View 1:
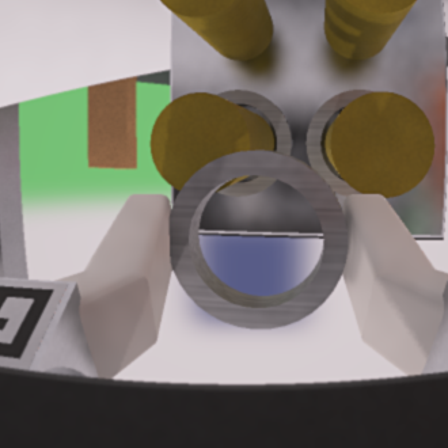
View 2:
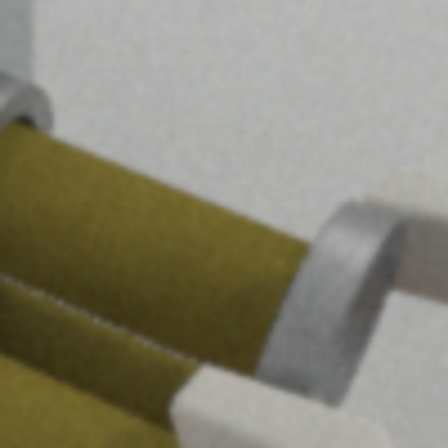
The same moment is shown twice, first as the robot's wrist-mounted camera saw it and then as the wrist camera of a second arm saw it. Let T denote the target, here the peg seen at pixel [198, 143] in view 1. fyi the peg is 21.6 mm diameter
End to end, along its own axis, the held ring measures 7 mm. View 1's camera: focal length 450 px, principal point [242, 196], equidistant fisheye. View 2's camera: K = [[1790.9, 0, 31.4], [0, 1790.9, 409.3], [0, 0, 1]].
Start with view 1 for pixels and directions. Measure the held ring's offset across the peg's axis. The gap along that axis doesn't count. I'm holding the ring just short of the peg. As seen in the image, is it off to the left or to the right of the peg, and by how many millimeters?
To the right, 13.7 mm

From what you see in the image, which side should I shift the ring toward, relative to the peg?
The left

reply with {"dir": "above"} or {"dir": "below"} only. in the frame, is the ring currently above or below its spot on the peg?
{"dir": "below"}
